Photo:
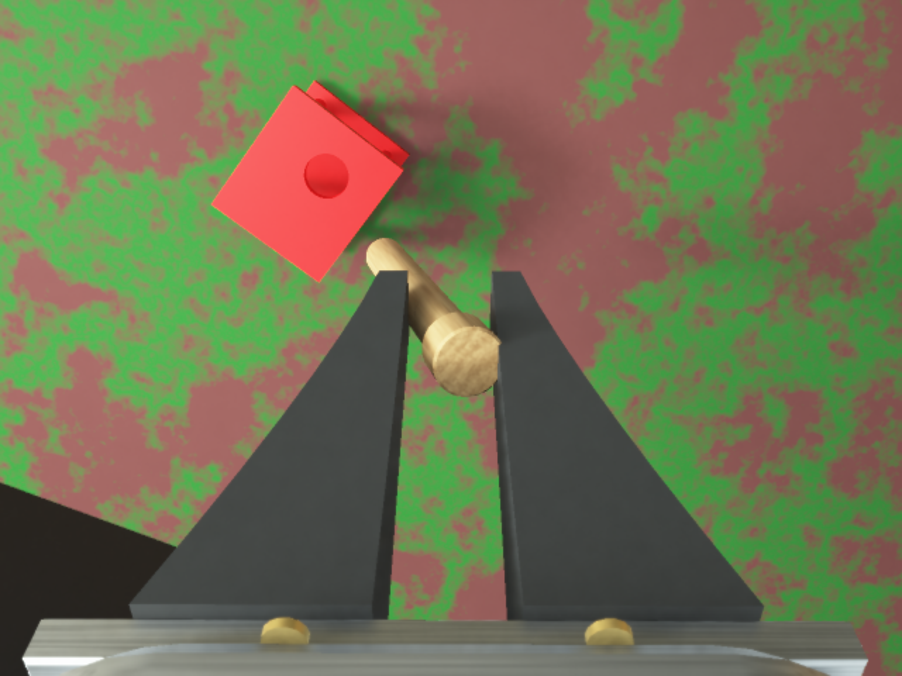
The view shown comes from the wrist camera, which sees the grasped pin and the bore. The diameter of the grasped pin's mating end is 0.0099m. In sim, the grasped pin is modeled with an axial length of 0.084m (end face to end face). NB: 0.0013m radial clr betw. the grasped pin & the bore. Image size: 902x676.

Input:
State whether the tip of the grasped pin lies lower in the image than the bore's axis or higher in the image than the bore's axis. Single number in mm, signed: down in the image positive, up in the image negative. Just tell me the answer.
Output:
18.2
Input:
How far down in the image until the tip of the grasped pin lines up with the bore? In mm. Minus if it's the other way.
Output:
-18.2
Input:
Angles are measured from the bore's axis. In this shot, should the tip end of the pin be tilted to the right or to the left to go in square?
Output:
It should be tilted to the right.
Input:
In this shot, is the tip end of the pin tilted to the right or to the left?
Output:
It's tilted to the left.
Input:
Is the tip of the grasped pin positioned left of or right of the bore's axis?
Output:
Right
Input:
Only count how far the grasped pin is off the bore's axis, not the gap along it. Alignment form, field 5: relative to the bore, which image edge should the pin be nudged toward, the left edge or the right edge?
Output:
Left edge
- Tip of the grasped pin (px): (384, 256)
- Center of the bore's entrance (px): (326, 176)
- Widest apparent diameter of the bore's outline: 46 px
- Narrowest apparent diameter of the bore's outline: 44 px
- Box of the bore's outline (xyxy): [304, 153, 348, 198]
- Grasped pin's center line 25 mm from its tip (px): (403, 279)
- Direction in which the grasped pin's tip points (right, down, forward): [-0.25, -0.31, 0.92]
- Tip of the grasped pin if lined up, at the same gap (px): (315, 186)
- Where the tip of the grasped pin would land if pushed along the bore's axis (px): (389, 241)
